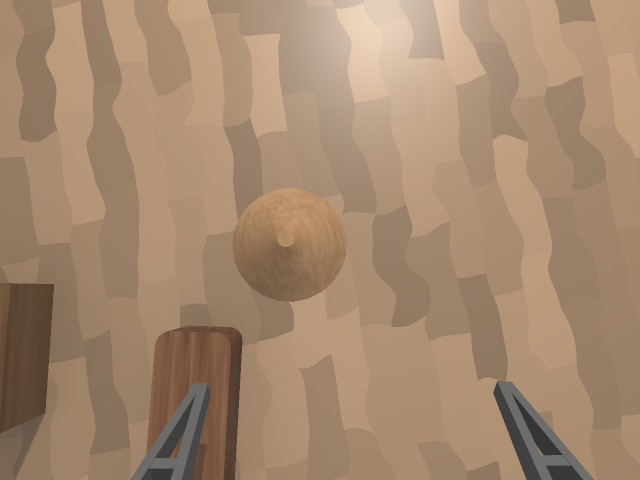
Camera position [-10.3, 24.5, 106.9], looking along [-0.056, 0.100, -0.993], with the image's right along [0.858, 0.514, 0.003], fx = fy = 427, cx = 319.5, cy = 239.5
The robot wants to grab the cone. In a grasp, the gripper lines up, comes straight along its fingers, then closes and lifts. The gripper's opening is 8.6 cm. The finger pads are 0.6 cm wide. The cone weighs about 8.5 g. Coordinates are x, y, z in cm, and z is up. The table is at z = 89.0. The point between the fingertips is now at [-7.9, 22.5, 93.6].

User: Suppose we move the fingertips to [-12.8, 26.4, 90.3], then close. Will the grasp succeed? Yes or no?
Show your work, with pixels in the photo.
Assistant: Open fingertips: [180, 214] and [398, 213]
Their height above the table: 1.3 cm
Way in: clear.
The fingers overlap it by 1.1 cm from their tips.
They meet a corner or a slope.
That's too steep for friction to hold.
Answer: No

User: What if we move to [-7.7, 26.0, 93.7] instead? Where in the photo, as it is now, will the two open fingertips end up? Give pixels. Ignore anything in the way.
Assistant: [276, 289] and [555, 288]

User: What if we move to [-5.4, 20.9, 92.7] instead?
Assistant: [255, 468] and [527, 466]

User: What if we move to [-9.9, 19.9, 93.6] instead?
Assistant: [104, 430] and [393, 428]
